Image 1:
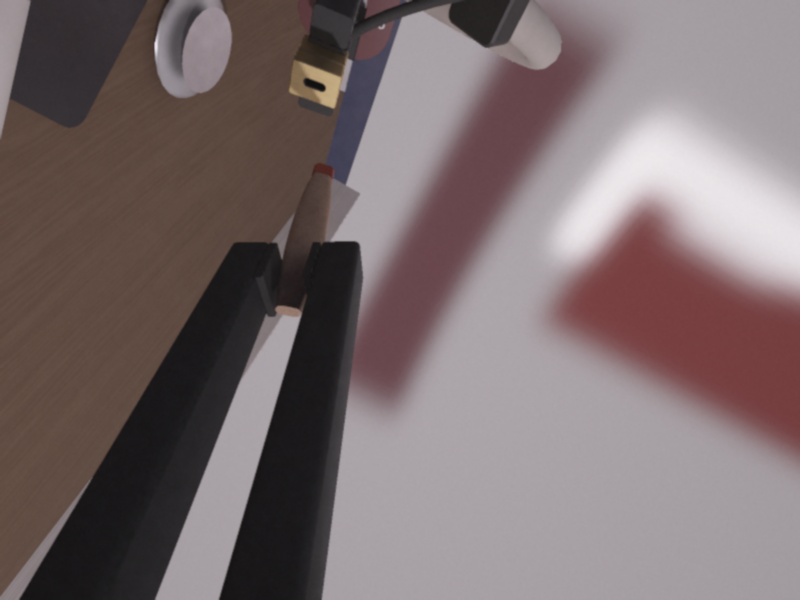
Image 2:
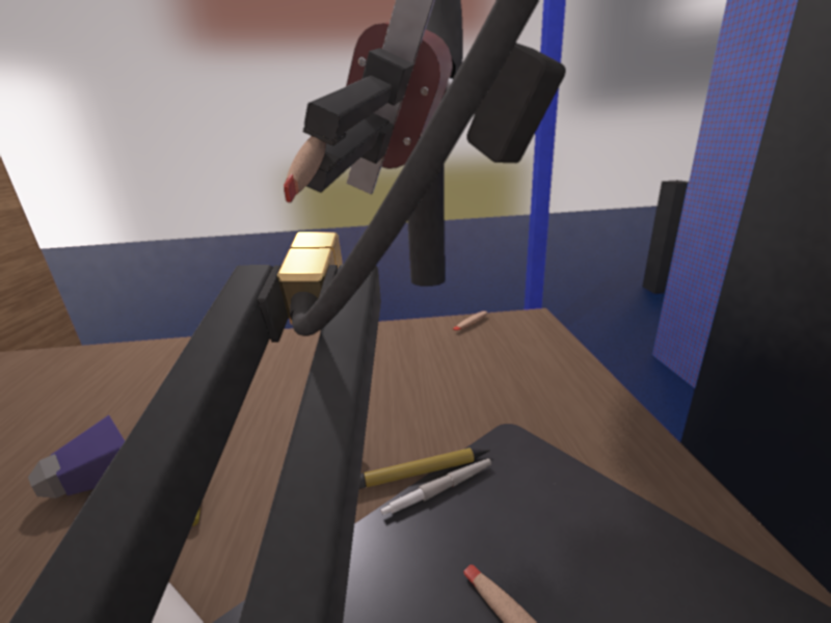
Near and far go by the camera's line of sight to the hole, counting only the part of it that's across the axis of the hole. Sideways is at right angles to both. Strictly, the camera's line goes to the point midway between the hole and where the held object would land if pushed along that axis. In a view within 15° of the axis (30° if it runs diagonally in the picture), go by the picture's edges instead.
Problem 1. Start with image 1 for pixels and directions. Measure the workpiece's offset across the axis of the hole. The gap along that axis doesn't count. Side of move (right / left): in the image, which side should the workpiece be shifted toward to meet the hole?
Left

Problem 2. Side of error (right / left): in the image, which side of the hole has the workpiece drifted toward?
Right

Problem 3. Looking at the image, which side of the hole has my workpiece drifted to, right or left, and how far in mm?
Right, 11.9 mm

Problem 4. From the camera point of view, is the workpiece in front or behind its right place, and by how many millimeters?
Behind, 14.7 mm

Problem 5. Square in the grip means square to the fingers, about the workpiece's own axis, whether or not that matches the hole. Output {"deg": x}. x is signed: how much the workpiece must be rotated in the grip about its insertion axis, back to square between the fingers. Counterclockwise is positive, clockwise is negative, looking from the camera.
{"deg": 19}
